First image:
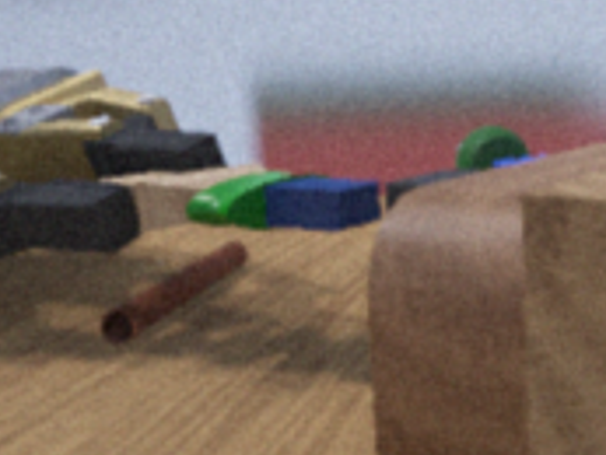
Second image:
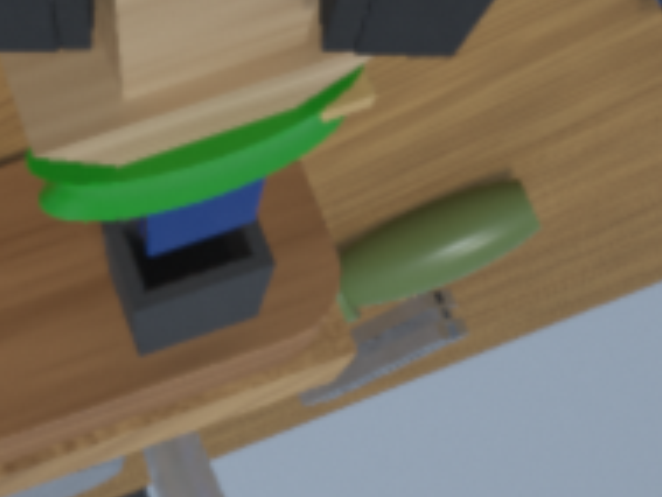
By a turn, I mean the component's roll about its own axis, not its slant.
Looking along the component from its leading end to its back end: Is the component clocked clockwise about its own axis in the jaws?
Yes

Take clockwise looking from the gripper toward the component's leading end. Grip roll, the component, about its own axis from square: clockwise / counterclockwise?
Counterclockwise

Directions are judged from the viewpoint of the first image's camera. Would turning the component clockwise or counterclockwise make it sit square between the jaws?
Counterclockwise
